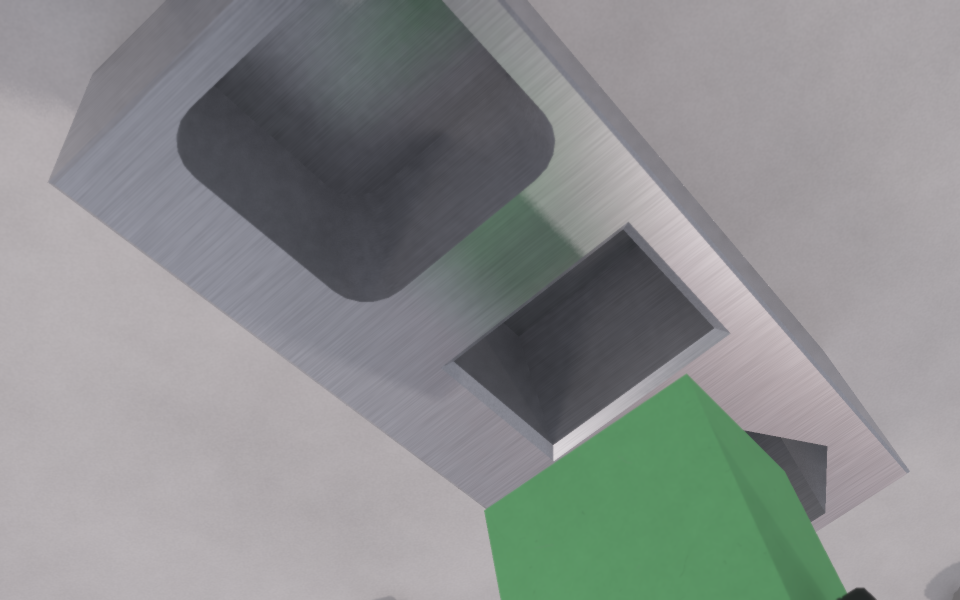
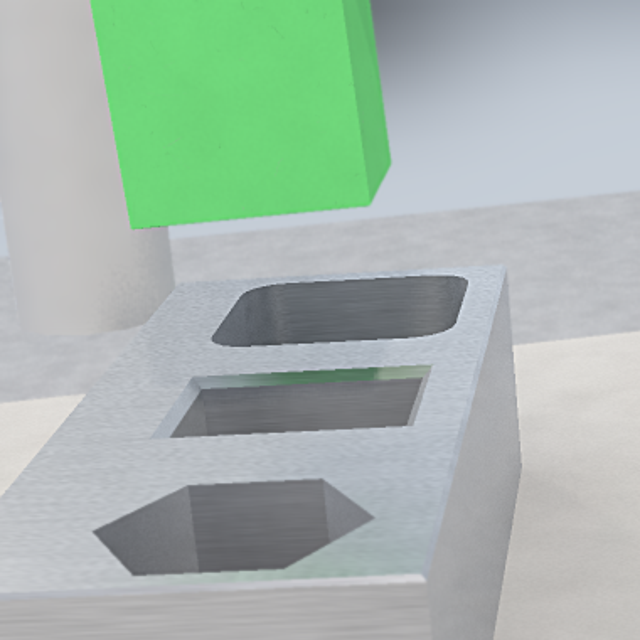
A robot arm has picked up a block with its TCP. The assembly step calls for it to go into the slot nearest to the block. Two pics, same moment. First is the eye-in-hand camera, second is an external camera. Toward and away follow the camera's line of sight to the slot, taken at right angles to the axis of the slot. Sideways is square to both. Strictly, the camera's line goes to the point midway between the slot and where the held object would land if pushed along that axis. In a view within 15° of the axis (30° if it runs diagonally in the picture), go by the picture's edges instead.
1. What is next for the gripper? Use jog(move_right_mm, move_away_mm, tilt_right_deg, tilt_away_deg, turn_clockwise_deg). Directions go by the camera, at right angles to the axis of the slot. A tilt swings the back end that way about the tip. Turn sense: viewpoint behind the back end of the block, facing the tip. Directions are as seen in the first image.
jog(1.3, -0.8, 2, -2, 0)
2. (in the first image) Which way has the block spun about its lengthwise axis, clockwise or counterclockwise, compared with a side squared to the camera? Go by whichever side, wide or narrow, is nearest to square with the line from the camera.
Counterclockwise
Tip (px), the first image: (635, 489)
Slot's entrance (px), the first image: (588, 350)
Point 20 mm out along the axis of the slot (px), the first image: (613, 414)
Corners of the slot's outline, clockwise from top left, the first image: (454, 367), (625, 234), (717, 333), (555, 451)
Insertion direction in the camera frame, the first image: [-0.15, -0.55, 0.82]
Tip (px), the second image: (266, 196)
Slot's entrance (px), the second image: (297, 400)
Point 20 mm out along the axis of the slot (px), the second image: (285, 295)
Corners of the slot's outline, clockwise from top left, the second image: (200, 379), (422, 367), (402, 422), (162, 435)
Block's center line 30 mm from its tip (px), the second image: (240, 29)
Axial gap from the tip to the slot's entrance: 39 mm
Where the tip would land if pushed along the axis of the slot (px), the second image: (288, 400)
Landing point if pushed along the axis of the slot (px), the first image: (583, 355)
